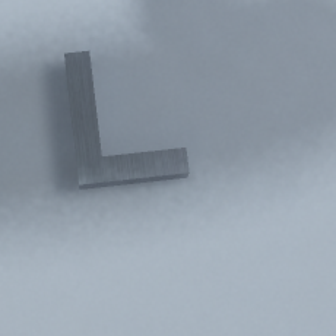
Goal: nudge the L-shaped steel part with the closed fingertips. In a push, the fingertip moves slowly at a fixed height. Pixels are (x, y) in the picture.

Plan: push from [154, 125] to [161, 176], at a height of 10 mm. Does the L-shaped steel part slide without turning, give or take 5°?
No
